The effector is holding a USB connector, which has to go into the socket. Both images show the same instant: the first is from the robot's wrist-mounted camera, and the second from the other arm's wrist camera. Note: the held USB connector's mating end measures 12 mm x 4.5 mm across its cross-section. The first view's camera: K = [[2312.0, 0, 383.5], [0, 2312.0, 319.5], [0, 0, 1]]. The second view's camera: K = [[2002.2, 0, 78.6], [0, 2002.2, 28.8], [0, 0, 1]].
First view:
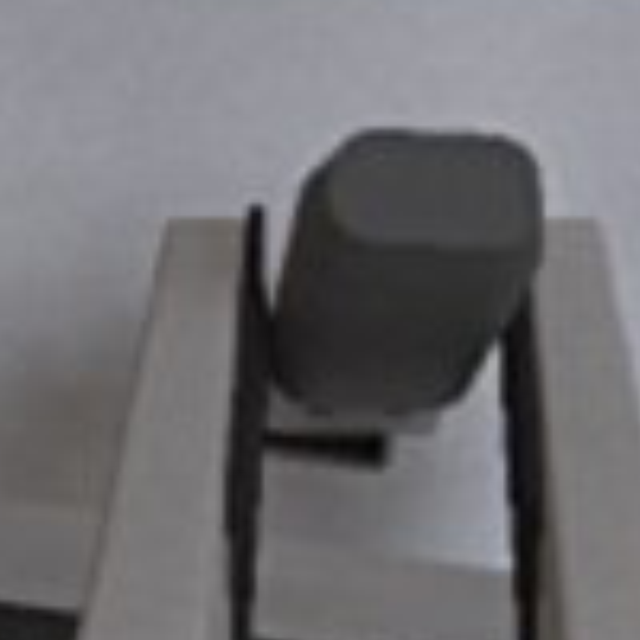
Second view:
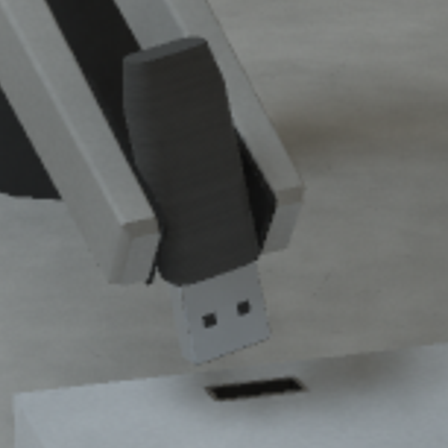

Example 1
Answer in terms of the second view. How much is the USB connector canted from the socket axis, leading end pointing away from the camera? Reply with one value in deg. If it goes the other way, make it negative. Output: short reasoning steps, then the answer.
If it were straight, the USB connector would be seen about 71° from end-on
It's seen about 68° from end-on
Its upper end leans 71 - 68 = 3° closer to the camera, so its leading end points farther from the camera
Answer: 3
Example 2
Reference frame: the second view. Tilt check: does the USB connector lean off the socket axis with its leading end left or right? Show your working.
Leading end at x=227, y=348
30 mm back along its center line: x=184, y=143
If it were straight, that would be at x=222, y=136
The difference has a component of 38.2 px left
At about 7.4 px/mm, that's 38.2 / 7.4 = 5.2 mm
Its upper end leans asin(5.2 / 30) = 10° that way, so its leading end points right
Answer: Right
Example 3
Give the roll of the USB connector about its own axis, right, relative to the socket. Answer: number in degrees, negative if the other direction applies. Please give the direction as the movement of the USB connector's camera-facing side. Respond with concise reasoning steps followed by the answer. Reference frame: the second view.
Across its leading end, its midline runs from x=189, y=362 to x=265, y=334
Matched to the socket, that would run from x=186, y=360 to x=267, y=336
So it's rolled about 9° right
Answer: 9
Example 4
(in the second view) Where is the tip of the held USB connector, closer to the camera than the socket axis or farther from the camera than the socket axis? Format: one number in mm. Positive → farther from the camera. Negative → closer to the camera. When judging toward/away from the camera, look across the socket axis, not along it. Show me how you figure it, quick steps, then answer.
The second view: leading end at x=227, y=348, socket at x=256, y=389
The first view: leading end at x=350, y=402, socket at x=303, y=420
Let g be the gap along the axis, d the offset away from the second view's camera, and s the offset to the right in the second view
s ≈ -3.9 mm
In the second view it looks 5.6 mm out along the axis: 0.94 g + 0.35 d = 5.6
In the first view it looks 0.1 mm out along the axis: 0.3 g - 0.68 d + 0.67 s = 0.1
Solving: g = 6.4 mm, d = -1.2 mm
Answer: -1.2
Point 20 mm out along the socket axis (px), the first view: x=274, y=333
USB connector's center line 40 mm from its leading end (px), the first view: x=427, y=209
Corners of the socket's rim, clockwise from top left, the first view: x=227, y=378, x=390, y=400, x=380, y=462, x=216, y=440
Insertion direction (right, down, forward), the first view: [0.06, 0.33, 0.94]
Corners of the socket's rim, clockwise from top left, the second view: x=208, y=388, x=292, y=378, x=304, y=389, x=219, y=400
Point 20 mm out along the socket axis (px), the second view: x=253, y=250
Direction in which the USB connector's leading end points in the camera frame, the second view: [0.21, 0.95, 0.22]
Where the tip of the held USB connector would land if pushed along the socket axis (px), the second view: x=228, y=392
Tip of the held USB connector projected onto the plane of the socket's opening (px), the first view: x=357, y=428
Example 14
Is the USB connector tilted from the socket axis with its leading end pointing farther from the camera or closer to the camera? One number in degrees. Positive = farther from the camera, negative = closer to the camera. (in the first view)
4
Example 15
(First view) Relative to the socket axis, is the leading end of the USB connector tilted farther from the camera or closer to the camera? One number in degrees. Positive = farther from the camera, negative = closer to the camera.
4
